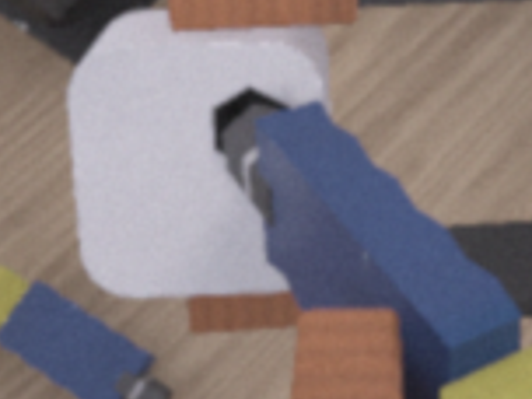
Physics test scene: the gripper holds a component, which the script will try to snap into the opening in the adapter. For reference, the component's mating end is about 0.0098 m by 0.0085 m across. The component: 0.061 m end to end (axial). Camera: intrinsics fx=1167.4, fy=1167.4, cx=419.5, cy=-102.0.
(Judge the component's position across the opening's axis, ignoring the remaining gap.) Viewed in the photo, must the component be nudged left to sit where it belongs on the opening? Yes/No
Yes
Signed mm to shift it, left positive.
0.9 mm
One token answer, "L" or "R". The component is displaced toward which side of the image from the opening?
R
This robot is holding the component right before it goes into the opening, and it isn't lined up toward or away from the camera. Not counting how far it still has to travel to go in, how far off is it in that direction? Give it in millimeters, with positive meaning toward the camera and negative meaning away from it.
+2.3 mm
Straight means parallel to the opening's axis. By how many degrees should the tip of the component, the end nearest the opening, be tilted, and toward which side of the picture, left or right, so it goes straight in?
30° to the right
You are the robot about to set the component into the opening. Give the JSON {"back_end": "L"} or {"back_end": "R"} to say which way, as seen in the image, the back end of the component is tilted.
{"back_end": "R"}
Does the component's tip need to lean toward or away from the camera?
It needs to lean away from the camera.
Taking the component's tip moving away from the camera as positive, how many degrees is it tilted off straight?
-2°
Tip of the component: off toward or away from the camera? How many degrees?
Toward, 2°
